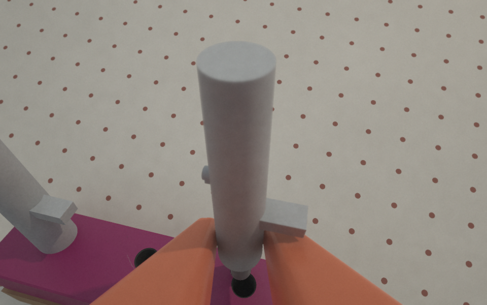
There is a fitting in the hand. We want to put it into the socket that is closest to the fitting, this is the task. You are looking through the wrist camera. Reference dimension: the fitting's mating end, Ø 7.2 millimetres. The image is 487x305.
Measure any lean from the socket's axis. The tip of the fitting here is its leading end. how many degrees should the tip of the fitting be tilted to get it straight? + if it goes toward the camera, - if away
+2°
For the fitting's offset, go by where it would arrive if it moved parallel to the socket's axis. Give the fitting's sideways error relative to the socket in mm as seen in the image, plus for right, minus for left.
-2 mm
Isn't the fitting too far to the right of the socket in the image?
No
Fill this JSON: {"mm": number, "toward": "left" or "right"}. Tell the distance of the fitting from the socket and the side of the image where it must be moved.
{"mm": 2, "toward": "right"}
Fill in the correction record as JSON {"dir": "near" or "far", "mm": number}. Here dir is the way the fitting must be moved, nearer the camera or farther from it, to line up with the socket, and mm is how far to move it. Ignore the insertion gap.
{"dir": "near", "mm": 4}
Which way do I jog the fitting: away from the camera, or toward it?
toward
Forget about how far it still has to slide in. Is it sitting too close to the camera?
No
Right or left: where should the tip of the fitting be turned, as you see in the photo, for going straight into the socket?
left
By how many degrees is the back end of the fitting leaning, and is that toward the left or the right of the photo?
3°, toward the left.
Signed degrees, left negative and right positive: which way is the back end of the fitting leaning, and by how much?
-3°
